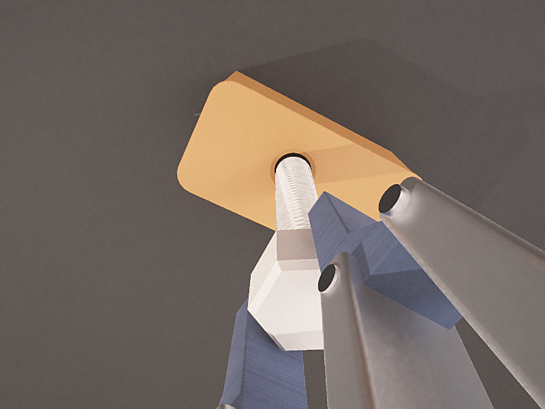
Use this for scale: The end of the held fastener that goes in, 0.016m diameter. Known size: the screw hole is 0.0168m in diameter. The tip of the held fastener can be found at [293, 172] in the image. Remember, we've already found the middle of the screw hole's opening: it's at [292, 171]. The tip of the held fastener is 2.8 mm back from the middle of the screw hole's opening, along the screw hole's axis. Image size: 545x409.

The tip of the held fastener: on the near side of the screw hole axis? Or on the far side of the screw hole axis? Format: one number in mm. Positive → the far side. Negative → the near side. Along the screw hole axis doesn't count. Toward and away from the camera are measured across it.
-0.1
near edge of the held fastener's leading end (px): [290, 157]
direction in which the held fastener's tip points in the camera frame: [0.01, -0.39, 0.92]
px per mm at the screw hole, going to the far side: 2.1
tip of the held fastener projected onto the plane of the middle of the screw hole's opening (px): [292, 170]
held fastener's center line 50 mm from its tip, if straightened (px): [300, 223]
